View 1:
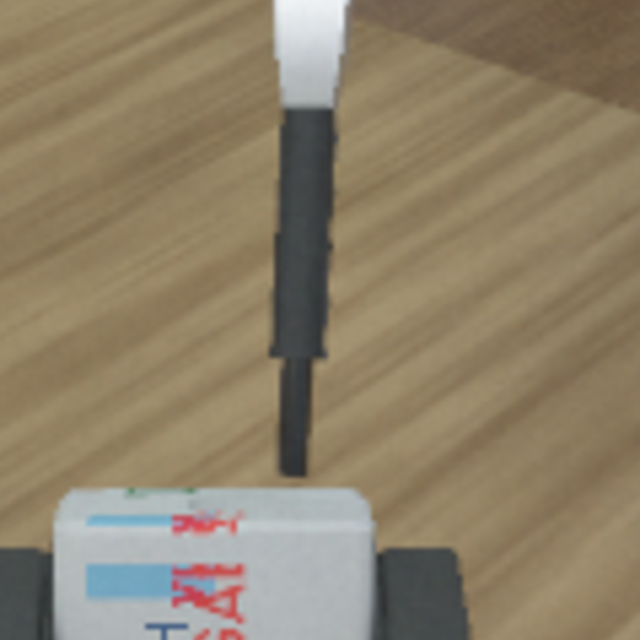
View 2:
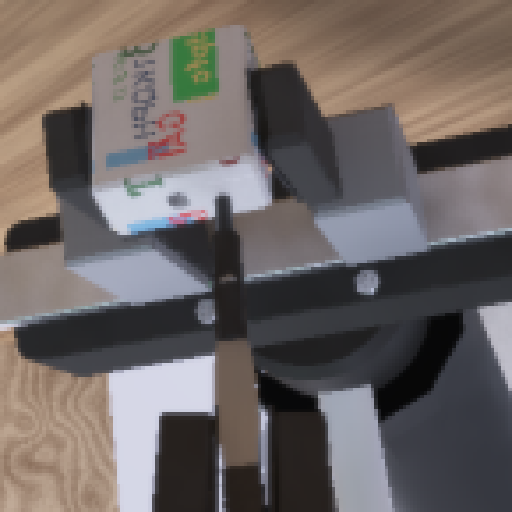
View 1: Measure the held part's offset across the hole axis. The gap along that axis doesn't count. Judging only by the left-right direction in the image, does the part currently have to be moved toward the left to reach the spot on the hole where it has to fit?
Yes
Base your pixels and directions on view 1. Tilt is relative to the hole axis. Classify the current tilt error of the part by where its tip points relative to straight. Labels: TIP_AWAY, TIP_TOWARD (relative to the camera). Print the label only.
TIP_TOWARD
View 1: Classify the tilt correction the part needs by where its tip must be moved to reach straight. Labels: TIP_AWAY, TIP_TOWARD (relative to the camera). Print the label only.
TIP_AWAY
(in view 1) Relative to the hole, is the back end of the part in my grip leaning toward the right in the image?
Yes
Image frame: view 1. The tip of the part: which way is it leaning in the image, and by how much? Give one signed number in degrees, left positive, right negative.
3°
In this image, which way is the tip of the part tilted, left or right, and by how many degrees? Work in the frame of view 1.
Left, 3 degrees
